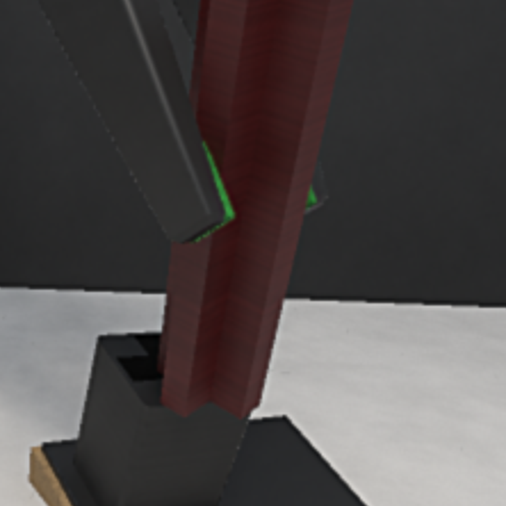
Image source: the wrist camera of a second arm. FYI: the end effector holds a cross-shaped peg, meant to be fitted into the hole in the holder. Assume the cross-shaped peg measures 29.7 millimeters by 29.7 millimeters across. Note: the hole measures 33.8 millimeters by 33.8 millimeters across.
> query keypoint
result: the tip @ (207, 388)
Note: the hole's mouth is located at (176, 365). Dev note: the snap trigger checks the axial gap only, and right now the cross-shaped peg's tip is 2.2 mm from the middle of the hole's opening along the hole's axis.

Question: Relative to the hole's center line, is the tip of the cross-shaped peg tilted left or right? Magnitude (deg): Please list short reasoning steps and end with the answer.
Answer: Tip at (207, 388)
50 mm back along its center line: (237, 212)
If it were straight, that would be at (262, 211)
The difference has a component of 23.9 px left
At about 4.28 px/mm, that's 23.9 / 4.28 = 5.6 mm
Its tail end leans asin(5.6 / 50) = 6° that way, so its tip points right
Answer: right, 6 deg

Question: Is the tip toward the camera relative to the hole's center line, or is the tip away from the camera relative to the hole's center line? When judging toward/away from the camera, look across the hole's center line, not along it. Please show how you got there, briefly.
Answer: Tip at (207, 388), hole at (176, 365)
Gap along the axis ≈ 2.2 mm
Pushed straight in, it lands at (205, 394)
Its miss has a component of 20.6 px toward the camera
Scale that way ≈ 1.83 px/mm
Offset = 20.6 / 1.83 = 11.3 mm
Answer: toward

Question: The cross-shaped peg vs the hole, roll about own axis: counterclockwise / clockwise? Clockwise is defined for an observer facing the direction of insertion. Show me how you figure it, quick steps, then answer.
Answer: Across its tip, its midline runs from (166, 365) to (250, 412)
Matched to the hole, that would run from (183, 359) to (233, 419)
So it's rolled about 23° counterclockwise
Answer: counterclockwise

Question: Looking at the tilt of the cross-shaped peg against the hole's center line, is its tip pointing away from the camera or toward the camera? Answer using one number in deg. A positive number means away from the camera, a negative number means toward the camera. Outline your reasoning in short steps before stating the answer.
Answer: If it were straight, the cross-shaped peg would be seen about 59° from end-on
It's seen about 55° from end-on
Its tail end leans 59 - 55 = 4° toward the camera, so its tip points away from the camera
Answer: 4

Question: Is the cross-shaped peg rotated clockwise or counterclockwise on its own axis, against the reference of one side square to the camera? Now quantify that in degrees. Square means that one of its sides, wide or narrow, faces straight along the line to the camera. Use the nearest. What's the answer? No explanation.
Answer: clockwise, 33 deg

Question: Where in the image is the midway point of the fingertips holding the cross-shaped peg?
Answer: (256, 222)

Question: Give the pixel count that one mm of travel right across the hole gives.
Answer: 3.5

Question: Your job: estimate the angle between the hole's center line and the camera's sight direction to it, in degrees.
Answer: 60 deg

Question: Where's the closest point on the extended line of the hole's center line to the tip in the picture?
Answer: (178, 358)
